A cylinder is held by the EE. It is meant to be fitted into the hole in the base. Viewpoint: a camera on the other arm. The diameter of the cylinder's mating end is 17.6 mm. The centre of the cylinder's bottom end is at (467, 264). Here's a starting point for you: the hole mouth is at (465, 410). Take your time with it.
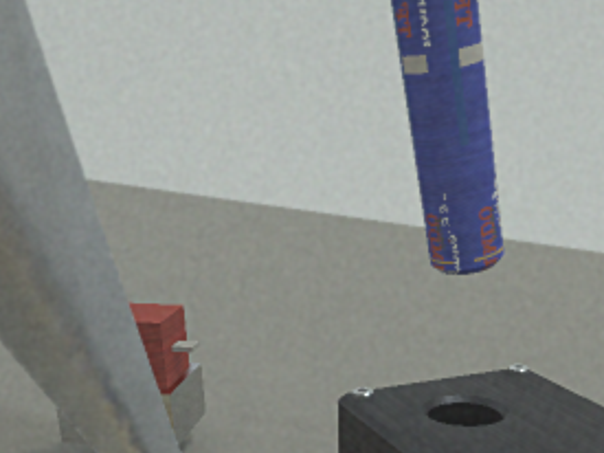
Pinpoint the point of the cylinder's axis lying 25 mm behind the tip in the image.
(453, 154)

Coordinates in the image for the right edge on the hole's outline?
(503, 411)

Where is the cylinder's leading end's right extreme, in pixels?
(497, 260)

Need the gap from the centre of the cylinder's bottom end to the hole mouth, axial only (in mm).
30.9 mm

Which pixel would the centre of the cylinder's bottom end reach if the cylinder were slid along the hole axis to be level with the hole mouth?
(461, 388)

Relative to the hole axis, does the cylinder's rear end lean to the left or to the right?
Left

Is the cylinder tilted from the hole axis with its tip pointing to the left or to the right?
Right

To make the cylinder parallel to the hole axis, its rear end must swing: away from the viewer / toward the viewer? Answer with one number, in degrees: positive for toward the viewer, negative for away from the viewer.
-7

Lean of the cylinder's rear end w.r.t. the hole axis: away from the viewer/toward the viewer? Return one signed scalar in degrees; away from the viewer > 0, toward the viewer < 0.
-7

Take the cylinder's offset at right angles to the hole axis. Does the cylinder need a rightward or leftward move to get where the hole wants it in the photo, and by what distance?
Rightward, 1.1 mm

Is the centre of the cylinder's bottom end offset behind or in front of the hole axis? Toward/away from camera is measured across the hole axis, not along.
Behind

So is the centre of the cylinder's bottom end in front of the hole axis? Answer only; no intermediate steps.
No
